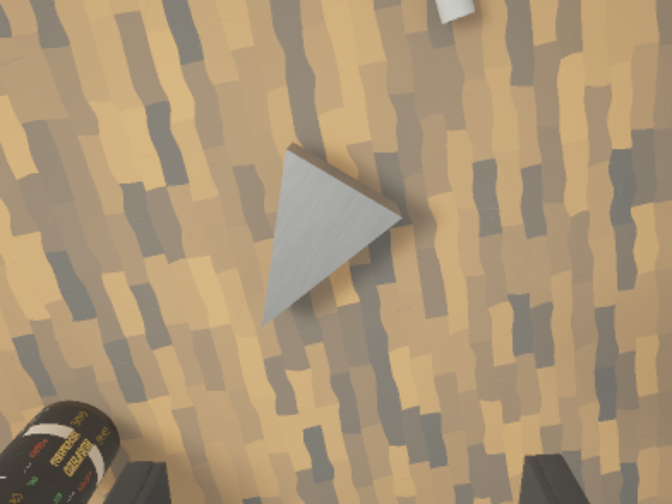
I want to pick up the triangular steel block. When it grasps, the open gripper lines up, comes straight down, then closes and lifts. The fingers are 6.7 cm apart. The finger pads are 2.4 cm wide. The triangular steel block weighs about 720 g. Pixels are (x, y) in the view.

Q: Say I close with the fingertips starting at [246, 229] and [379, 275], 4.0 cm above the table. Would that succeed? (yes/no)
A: no
